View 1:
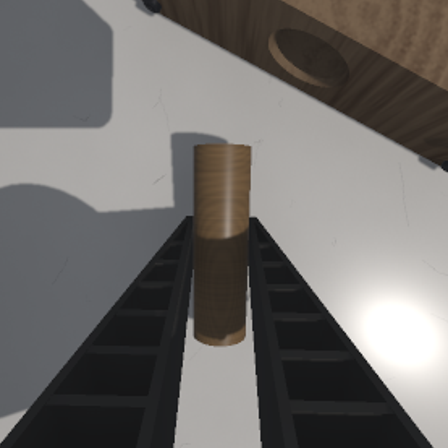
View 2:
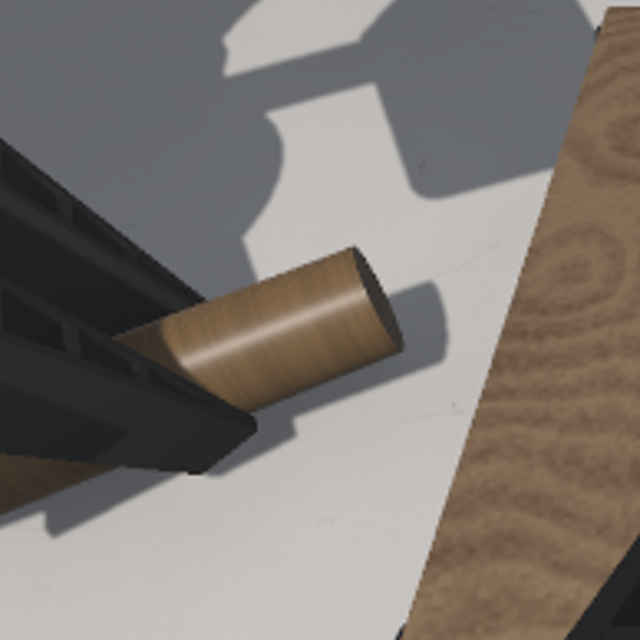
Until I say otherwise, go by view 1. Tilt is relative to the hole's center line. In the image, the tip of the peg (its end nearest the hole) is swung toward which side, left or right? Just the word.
left
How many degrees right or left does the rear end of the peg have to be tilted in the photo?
27° left.
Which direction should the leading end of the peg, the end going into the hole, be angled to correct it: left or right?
right
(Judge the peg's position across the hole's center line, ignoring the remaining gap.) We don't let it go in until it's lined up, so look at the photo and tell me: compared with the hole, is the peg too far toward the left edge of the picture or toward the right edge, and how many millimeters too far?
Toward the left edge, 10 mm
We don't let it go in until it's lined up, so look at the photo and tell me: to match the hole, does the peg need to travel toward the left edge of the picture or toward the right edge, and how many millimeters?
Toward the right edge, 10 mm
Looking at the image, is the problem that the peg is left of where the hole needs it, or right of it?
It's left of it.
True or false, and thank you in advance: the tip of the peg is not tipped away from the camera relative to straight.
True
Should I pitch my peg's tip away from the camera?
Yes.
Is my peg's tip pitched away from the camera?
No.
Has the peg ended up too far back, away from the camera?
Yes
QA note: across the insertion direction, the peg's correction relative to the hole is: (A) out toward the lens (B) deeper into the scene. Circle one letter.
A
